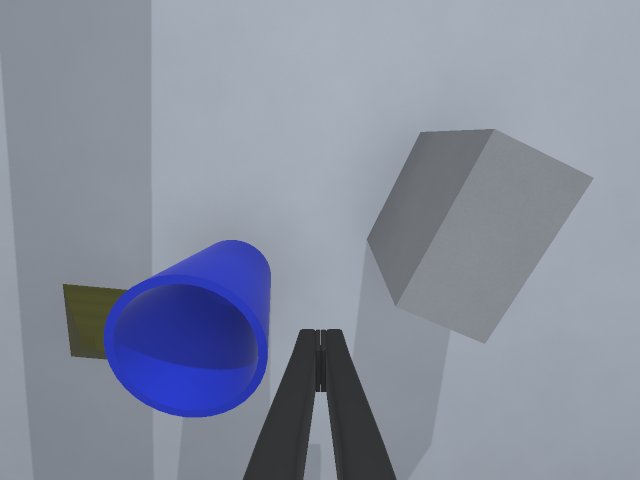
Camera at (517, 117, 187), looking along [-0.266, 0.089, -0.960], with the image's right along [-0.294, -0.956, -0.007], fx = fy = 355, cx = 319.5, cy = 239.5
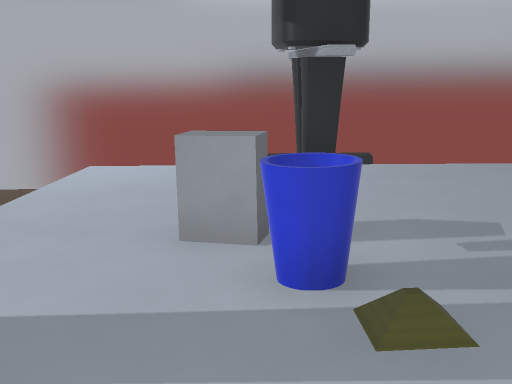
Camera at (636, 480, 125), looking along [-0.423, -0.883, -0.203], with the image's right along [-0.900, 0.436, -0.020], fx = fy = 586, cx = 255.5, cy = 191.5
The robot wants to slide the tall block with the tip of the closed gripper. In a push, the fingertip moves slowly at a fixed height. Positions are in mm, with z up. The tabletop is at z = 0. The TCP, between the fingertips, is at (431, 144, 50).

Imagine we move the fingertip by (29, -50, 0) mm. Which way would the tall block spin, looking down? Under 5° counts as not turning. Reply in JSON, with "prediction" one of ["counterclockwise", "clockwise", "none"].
{"prediction": "none"}
